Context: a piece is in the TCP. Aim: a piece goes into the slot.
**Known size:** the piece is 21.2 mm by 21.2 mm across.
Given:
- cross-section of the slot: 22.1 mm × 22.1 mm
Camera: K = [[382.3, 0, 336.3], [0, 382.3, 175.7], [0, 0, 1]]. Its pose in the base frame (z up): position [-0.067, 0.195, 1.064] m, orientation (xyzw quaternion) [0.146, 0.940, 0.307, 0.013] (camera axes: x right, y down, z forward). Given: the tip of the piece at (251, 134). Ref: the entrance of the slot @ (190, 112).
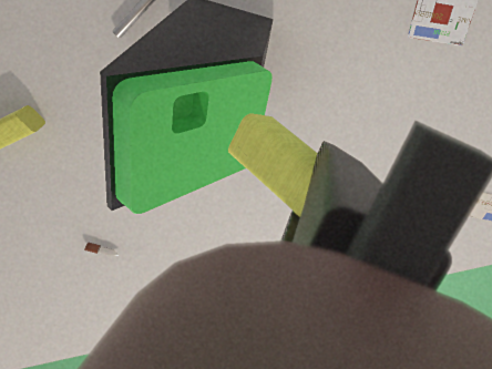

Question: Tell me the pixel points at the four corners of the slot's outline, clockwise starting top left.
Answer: (173, 97), (209, 90), (205, 125), (171, 135)
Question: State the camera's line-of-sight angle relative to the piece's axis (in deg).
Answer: 55°
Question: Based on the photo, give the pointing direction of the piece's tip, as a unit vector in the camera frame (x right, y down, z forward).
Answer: [-0.72, -0.59, 0.37]
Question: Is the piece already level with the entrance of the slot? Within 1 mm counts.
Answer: No
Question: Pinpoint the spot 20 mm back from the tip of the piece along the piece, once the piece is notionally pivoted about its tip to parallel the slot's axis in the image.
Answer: (284, 156)
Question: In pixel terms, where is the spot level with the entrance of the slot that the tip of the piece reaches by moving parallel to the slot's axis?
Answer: (185, 90)
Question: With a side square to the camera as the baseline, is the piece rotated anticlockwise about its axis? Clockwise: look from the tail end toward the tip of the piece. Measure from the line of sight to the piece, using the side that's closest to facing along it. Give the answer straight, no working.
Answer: Yes
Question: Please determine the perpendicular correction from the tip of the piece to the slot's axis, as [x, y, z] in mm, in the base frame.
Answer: [5.1, 12.9, -3.4]
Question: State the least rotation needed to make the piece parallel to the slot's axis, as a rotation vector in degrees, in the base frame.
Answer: [-1, -5, 3]
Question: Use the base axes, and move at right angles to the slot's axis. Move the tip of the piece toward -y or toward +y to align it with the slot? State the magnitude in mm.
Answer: +y, 13 mm
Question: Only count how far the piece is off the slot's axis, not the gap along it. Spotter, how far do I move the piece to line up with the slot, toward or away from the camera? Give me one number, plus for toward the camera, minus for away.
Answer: -12 mm
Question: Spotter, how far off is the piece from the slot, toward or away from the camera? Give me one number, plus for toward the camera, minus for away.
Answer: +12 mm
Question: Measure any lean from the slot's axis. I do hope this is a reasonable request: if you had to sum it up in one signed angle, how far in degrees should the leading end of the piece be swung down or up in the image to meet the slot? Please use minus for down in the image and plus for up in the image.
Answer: -6°
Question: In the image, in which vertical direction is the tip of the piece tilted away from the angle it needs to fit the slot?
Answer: Up
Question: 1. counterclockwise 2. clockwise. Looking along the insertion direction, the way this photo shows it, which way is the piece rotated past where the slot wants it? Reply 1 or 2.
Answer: 2
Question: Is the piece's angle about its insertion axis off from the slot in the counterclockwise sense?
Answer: No.
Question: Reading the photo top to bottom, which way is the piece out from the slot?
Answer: Toward the top
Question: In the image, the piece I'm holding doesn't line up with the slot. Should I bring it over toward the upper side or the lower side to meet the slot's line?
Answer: lower
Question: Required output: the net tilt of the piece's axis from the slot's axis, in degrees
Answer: 6°
